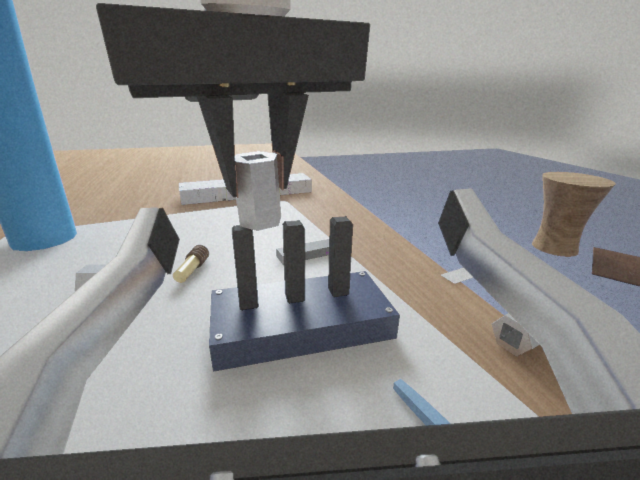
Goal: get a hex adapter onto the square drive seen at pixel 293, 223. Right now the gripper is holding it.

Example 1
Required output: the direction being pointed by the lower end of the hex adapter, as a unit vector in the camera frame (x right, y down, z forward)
[0.02, 0.89, 0.46]
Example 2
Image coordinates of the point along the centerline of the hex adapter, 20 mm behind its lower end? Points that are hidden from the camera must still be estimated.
[258, 191]
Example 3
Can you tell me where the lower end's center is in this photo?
[261, 221]
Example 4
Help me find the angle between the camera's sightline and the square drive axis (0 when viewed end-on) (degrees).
69
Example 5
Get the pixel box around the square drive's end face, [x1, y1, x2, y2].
[283, 219, 303, 226]
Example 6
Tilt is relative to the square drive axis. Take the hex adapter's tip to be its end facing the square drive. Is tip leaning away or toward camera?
away
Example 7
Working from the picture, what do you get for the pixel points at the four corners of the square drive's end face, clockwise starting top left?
[283, 220], [299, 219], [303, 225], [286, 226]
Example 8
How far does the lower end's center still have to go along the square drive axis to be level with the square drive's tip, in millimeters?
0.9 mm
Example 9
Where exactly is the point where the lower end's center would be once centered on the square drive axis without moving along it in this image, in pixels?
[293, 221]
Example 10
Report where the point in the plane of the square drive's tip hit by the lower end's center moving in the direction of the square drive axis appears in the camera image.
[261, 223]
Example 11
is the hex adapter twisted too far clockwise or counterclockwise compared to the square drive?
counterclockwise
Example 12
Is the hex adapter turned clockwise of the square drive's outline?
No.
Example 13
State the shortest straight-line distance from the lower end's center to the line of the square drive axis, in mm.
20.1
